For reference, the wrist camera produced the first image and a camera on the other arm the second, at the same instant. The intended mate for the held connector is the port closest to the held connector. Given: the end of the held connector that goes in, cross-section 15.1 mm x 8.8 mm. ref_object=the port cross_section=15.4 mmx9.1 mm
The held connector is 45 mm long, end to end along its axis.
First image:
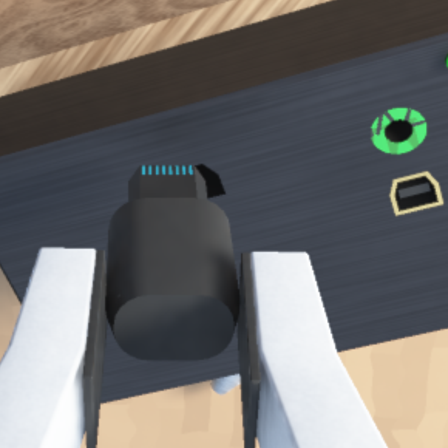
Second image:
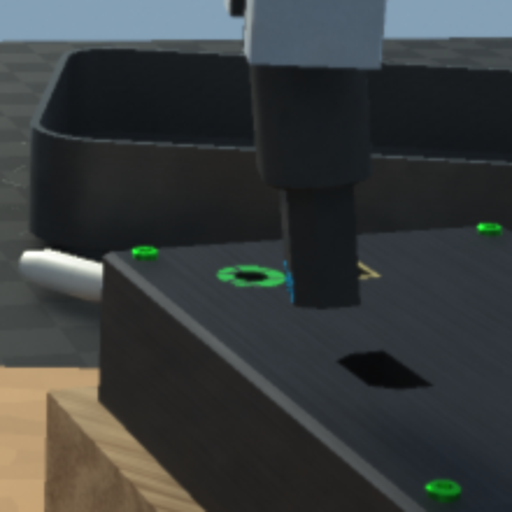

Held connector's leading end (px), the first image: x=166, y=184

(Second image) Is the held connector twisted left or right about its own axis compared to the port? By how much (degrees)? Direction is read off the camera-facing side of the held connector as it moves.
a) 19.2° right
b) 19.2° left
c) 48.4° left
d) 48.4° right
b
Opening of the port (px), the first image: x=184, y=186

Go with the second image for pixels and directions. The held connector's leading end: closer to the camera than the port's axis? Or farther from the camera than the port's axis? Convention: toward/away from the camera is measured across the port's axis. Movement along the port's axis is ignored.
Closer
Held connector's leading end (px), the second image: x=321, y=294

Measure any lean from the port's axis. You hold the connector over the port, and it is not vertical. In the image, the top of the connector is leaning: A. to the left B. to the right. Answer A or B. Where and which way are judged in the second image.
A

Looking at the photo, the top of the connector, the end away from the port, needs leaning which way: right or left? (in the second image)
right
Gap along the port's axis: 12 mm
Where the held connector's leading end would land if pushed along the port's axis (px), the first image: x=167, y=148

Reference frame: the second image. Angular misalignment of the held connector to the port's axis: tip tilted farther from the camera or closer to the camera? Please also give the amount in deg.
1.0° closer

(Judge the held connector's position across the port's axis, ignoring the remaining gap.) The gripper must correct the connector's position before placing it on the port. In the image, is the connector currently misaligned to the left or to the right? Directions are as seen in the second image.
To the left

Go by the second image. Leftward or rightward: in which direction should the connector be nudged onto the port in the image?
Rightward
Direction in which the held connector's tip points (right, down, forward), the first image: [0.00, -0.43, 0.90]
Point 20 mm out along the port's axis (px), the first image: x=185, y=248
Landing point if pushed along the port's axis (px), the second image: x=315, y=378
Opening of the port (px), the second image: x=380, y=370
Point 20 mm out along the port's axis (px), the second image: x=392, y=236
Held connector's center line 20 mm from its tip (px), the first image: x=169, y=240
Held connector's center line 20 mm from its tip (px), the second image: x=312, y=152
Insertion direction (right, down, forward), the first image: [0.03, -0.54, 0.84]

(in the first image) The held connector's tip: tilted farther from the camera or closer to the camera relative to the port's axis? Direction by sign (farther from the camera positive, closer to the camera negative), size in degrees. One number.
+7.4

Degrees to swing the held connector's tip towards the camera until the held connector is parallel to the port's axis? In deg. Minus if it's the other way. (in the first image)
+7.4
